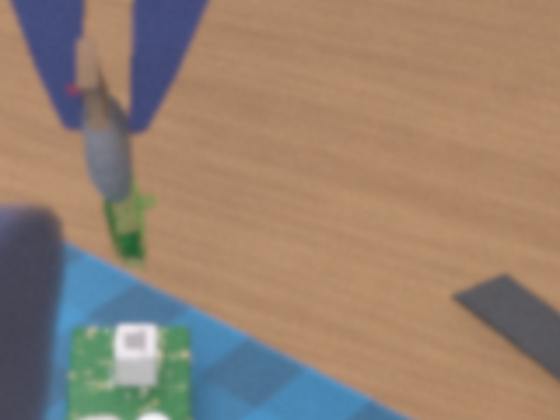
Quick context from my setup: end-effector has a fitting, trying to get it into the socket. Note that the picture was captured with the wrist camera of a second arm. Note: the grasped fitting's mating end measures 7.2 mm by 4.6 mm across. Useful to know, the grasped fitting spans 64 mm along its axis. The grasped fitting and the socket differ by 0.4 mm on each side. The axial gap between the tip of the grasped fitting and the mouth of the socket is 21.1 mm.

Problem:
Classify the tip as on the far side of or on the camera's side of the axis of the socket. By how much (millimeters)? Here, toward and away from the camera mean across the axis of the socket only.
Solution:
1.6 mm to the far side
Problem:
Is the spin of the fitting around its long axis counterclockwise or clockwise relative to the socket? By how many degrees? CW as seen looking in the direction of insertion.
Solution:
Can't tell exactly from this view: somewhere between 7° clockwise and 36° counterclockwise. A closer look or another angle would help.
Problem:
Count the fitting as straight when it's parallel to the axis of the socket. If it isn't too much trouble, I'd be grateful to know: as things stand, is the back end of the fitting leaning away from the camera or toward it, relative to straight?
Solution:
Toward
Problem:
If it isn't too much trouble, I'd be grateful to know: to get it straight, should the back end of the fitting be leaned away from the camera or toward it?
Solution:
Away
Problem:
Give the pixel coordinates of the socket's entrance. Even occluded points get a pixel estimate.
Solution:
[135, 340]
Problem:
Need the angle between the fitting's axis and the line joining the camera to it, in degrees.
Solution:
31
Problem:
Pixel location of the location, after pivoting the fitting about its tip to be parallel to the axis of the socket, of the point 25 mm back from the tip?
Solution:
[131, 152]
